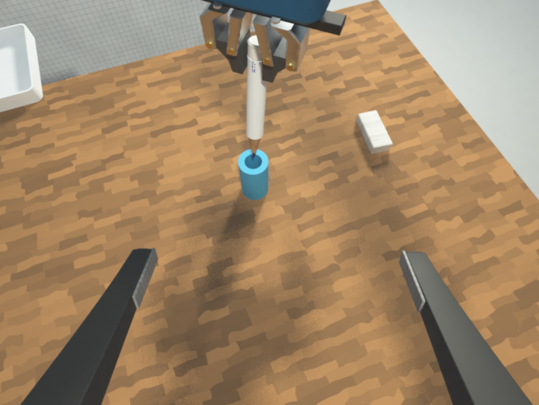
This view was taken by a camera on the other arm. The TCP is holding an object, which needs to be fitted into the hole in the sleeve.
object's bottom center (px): [253, 156]
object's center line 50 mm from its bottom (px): [255, 111]
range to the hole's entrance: 31.9 cm
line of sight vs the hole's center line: 33°
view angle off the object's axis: 44°
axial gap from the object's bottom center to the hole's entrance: 10.6 mm
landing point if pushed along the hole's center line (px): [254, 163]

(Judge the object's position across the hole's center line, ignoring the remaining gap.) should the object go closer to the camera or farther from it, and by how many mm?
farther from the camera, 2.0 mm

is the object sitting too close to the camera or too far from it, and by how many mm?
too close to the camera, 2.0 mm

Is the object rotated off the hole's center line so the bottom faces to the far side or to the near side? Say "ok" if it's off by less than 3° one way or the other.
near side

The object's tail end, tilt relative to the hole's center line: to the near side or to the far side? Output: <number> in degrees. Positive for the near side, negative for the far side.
-10

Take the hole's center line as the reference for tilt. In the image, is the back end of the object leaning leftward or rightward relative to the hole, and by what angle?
Rightward, 4°

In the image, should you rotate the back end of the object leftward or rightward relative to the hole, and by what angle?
Leftward, 4°
